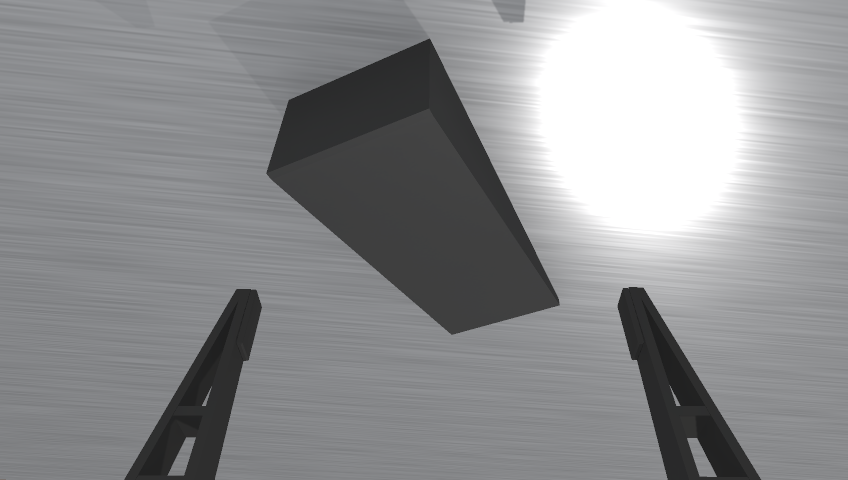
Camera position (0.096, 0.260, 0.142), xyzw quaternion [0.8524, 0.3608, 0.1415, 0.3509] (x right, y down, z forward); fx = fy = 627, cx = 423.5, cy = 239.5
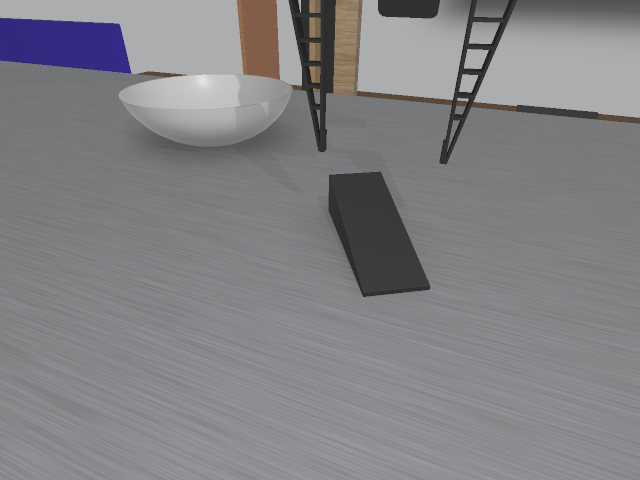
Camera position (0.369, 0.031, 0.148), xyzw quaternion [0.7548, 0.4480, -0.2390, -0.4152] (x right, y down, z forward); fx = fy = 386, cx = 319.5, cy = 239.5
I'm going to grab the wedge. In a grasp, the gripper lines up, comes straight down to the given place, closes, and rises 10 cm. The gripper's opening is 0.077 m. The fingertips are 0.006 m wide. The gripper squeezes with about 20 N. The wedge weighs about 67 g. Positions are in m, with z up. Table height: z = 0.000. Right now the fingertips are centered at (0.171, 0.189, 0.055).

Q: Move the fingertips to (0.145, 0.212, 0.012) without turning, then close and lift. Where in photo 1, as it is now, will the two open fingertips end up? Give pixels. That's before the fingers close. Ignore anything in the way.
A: (264, 53) and (607, 48)

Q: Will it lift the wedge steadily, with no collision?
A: No.

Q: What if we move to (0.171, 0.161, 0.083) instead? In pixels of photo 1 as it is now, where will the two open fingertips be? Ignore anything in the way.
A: (151, 465) and (526, 466)

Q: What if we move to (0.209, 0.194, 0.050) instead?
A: (402, 346) and (716, 345)

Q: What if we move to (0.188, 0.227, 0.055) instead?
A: (440, 253) and (833, 251)

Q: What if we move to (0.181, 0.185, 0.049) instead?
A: (291, 306) and (623, 305)
